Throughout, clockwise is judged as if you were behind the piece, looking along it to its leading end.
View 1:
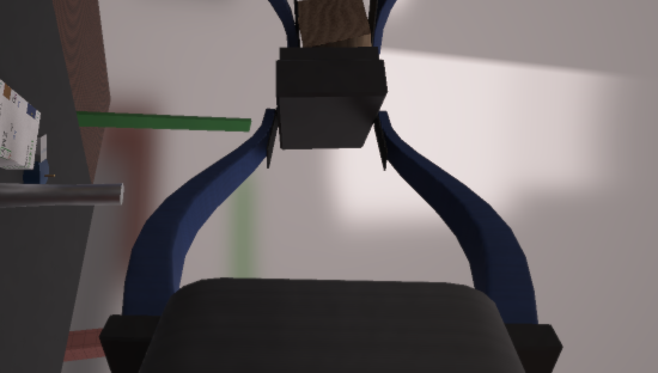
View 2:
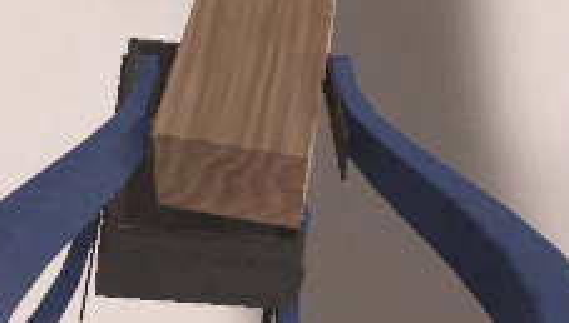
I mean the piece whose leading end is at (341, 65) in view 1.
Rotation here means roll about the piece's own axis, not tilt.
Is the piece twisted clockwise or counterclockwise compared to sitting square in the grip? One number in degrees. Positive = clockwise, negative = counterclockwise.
11
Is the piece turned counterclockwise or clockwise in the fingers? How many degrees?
11° clockwise
